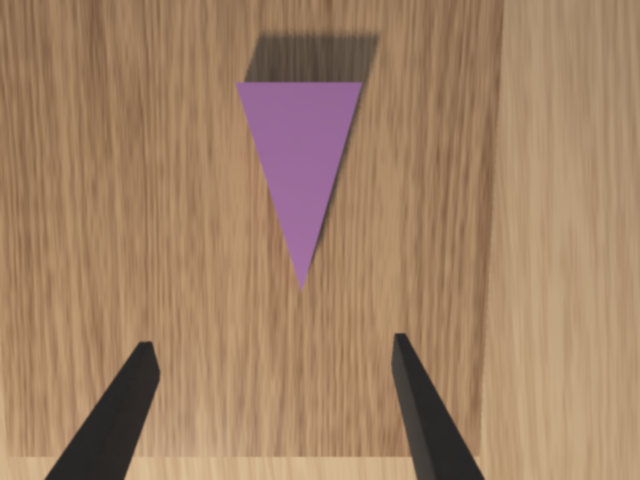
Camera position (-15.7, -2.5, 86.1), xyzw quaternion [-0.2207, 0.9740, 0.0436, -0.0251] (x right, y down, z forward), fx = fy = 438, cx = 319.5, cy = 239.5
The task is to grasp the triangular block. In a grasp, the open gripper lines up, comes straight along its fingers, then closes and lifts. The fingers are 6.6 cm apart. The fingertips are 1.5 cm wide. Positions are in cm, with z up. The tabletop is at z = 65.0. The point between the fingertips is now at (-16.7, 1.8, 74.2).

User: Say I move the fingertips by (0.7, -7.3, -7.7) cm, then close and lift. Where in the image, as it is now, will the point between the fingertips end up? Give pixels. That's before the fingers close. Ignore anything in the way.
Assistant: (343, 140)

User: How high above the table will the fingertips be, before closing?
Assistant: 1.5 cm

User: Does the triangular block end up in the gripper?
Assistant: No
